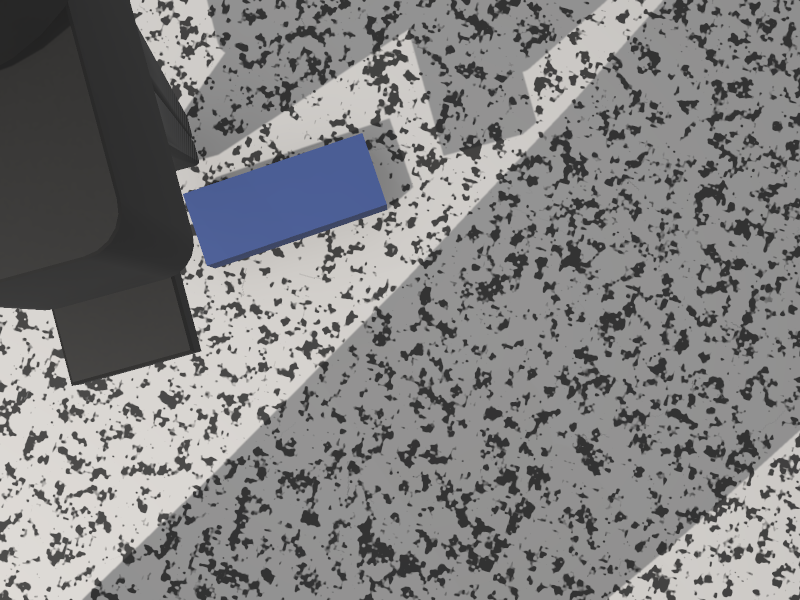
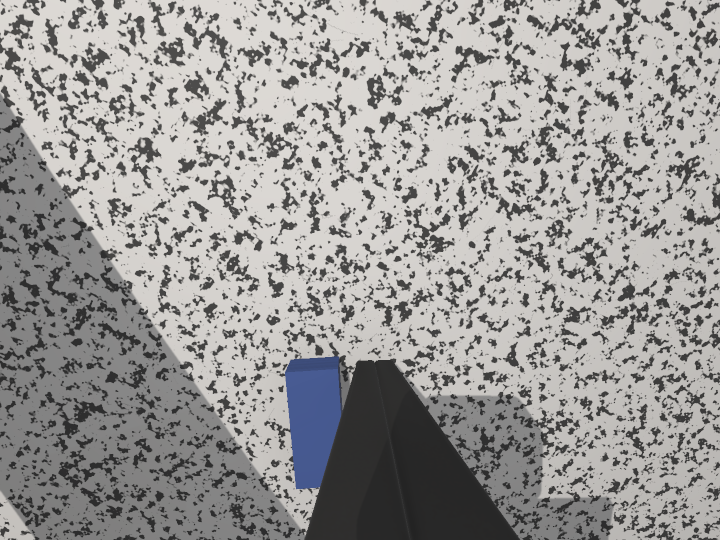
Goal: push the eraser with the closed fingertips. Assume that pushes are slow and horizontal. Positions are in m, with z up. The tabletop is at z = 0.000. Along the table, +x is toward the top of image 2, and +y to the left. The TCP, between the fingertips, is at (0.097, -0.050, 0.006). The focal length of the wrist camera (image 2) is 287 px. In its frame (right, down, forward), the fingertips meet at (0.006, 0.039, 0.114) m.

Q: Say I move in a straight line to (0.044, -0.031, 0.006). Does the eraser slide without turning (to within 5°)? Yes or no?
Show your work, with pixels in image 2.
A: The push goes from (374, 367) to (329, 487).
In image 2, it goes mostly down.
The center of mass is at (317, 421).
The push's line passes right of the center of mass.
Pushing down, right of the center of mass, turns it clockwise.
Answer: No

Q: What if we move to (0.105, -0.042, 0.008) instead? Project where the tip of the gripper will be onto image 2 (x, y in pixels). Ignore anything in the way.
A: (354, 349)

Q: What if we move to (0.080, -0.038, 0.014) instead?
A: (344, 420)

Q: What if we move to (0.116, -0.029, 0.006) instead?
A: (320, 320)
